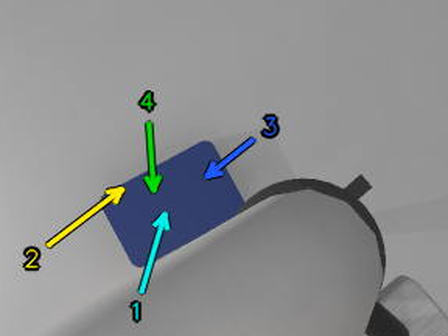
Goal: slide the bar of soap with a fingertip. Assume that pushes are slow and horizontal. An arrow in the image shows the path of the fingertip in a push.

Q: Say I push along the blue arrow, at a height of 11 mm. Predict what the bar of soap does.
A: It slides along with almost no turn.
